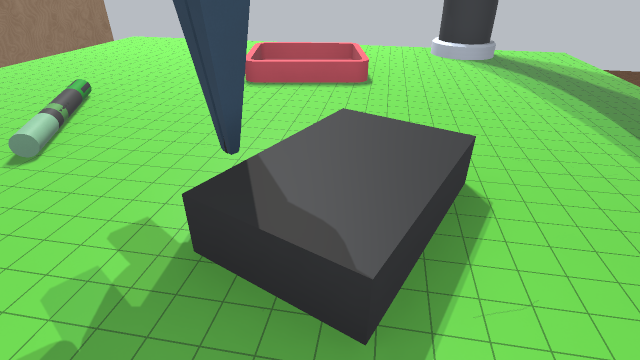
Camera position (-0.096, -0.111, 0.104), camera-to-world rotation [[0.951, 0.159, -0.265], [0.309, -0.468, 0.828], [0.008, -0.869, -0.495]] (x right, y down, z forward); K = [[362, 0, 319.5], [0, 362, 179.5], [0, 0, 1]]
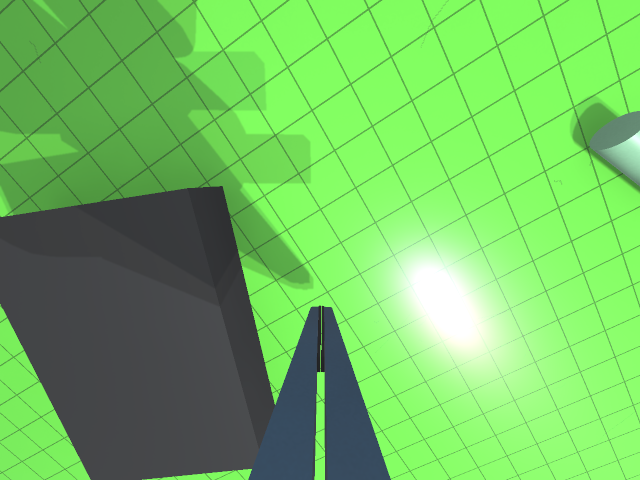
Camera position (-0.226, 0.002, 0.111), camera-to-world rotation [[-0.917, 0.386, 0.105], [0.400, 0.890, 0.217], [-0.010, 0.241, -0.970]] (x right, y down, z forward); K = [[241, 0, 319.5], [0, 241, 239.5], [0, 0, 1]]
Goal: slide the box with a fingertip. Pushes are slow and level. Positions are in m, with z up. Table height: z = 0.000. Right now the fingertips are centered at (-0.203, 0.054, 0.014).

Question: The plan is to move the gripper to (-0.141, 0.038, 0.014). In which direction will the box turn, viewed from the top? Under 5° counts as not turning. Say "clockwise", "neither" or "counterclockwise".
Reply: neither

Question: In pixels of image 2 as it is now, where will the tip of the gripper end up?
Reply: (181, 331)

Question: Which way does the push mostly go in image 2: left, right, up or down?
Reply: left

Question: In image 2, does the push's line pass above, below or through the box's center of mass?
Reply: Through it
